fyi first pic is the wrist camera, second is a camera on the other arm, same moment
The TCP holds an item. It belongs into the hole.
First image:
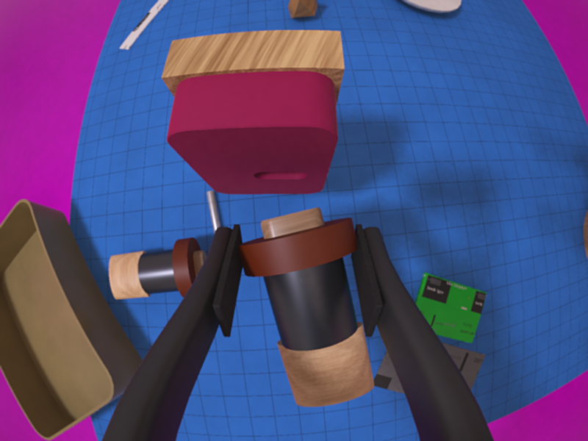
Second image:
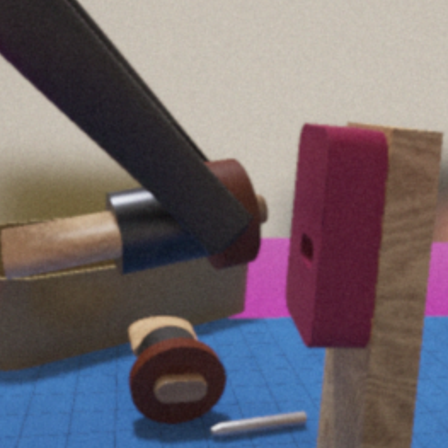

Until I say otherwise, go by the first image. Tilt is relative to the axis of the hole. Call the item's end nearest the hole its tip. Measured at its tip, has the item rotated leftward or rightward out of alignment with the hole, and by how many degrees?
Leftward, 14.2°

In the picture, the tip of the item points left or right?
left

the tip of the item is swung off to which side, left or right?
left

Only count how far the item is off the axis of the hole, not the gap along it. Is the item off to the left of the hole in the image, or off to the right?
It's off to the right.

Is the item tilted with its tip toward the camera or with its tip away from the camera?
It's tilted 11.0° with its tip toward the camera.

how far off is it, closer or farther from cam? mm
closer, 16.1 mm
